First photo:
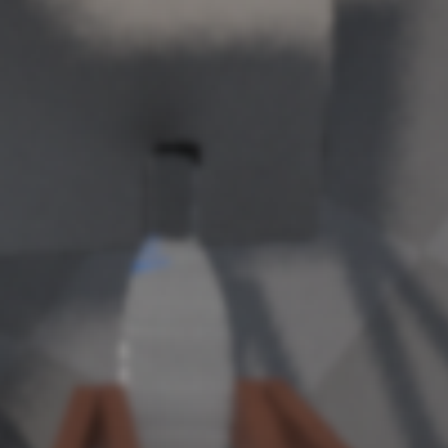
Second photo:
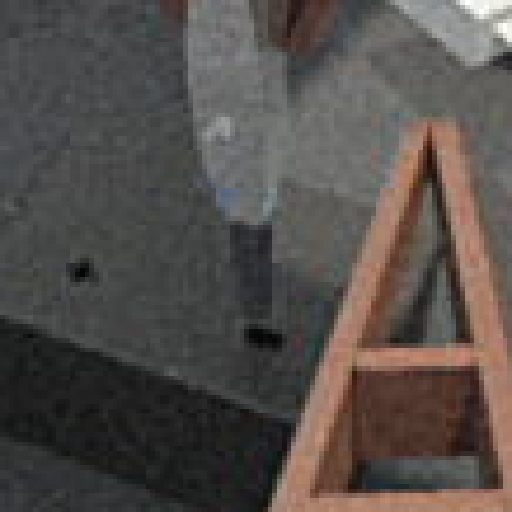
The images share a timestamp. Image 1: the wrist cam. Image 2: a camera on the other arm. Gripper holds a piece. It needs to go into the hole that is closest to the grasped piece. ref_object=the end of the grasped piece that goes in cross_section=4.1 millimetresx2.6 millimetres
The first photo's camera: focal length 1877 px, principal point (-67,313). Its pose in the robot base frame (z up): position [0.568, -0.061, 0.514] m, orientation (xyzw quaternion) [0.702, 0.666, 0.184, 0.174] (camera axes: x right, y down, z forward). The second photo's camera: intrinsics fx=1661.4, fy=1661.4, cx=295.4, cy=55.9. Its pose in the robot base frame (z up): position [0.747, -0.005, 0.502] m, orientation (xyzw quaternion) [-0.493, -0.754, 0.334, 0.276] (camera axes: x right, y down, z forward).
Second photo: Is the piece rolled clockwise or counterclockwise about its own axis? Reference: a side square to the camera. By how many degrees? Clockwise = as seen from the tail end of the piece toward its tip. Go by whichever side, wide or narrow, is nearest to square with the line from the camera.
Can't tell exactly from this view: probably between 47.0 deg clockwise and 10.0 deg clockwise. A closer look or another angle would help.
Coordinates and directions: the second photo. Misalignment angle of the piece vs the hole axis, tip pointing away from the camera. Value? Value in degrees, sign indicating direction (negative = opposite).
0.9
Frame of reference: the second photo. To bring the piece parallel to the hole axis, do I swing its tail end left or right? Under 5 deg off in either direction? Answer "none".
right
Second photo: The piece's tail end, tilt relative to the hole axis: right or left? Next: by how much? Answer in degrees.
left, 7.6 deg
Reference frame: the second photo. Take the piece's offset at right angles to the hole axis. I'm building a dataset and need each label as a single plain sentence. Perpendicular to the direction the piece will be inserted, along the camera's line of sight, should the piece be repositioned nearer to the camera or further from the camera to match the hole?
It should be repositioned nearer to the camera.
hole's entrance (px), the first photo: (177,157)
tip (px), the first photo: (168,168)
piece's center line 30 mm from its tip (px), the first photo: (174,373)
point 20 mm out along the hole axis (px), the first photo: (214,268)
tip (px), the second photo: (257,311)
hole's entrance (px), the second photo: (264,337)
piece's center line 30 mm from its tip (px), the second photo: (238,91)
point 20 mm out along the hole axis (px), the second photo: (279,198)
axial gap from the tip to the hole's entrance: 3 mm
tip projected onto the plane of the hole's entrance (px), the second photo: (255,330)
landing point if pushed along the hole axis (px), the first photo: (164,153)
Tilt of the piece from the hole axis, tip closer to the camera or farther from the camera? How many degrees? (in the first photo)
closer, 0.9 deg
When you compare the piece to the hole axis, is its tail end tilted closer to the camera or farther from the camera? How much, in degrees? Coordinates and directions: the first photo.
farther, 0.9 deg
